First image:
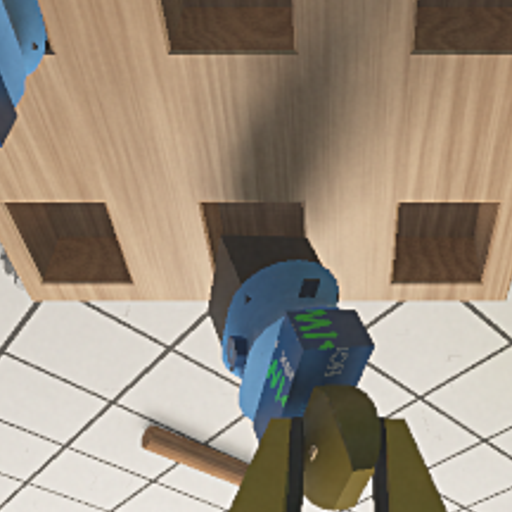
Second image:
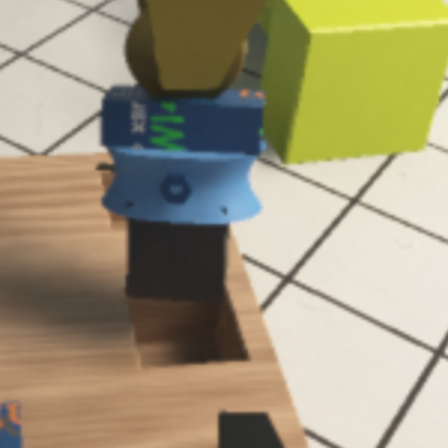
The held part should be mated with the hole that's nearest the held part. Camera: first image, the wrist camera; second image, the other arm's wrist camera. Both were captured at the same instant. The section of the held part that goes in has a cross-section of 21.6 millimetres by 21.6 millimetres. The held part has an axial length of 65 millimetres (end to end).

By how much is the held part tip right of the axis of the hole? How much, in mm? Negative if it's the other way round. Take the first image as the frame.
0

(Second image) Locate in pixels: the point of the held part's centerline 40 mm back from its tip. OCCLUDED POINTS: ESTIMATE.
[183, 114]

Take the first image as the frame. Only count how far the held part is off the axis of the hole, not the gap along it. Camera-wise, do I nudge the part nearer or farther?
farther

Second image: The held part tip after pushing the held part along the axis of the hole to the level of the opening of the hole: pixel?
[174, 321]

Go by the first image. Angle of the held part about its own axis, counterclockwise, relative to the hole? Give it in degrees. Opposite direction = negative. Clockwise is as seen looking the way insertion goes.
-18

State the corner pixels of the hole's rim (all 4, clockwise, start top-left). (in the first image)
[201, 204], [302, 204], [306, 282], [217, 282]

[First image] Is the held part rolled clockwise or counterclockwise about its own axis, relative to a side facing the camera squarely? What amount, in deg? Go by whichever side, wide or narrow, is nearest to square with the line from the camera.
clockwise, 30°

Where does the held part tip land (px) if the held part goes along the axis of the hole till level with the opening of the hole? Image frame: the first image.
[258, 238]

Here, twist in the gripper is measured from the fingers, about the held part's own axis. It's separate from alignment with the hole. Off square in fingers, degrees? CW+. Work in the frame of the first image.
+18°

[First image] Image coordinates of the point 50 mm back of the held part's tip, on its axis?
[326, 428]

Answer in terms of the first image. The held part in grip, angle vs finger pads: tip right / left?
left

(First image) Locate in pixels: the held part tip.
[255, 271]

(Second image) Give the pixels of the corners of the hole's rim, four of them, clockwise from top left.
[125, 289], [222, 283], [247, 358], [141, 366]

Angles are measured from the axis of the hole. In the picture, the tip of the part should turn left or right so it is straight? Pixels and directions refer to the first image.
right

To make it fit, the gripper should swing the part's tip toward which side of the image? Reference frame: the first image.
Right

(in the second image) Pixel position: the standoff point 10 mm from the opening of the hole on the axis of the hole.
[188, 292]

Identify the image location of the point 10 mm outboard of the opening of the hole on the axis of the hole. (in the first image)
[254, 272]

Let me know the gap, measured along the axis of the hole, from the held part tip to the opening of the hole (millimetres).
13 mm

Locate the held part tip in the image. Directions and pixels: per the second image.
[178, 282]

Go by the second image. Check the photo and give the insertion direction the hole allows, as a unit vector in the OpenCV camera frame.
[-0.06, 0.82, 0.57]

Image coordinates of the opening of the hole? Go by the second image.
[184, 322]

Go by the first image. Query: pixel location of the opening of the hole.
[257, 245]

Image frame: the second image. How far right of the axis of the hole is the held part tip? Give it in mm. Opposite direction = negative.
-2

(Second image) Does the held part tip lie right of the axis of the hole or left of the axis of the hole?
left

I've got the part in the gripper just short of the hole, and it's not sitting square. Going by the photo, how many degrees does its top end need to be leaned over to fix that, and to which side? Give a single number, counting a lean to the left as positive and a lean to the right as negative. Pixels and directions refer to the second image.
-5°

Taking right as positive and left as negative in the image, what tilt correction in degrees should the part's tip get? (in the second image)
-5°
